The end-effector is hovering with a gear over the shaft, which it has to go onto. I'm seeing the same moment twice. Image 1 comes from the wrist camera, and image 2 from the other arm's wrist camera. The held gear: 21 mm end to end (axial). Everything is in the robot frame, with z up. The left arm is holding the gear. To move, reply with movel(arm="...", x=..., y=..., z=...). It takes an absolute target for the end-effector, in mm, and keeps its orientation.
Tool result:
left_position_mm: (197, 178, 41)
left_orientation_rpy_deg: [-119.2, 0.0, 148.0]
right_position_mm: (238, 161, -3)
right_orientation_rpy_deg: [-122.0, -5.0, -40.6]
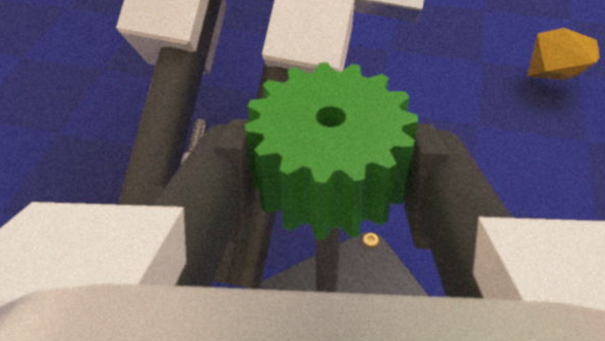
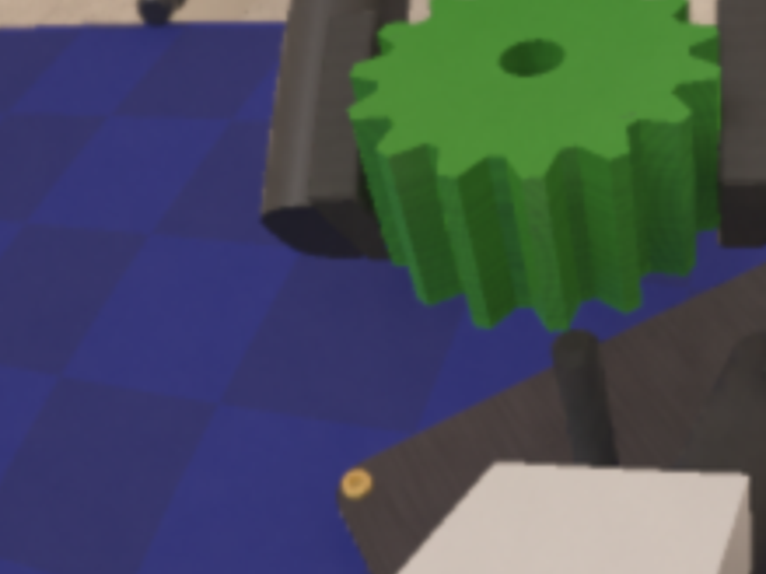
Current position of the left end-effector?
(197, 178, 41)

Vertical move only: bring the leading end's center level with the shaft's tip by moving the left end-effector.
movel(arm="left", x=197, y=178, z=17)

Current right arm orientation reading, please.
[-122.0, -5.0, -40.6]
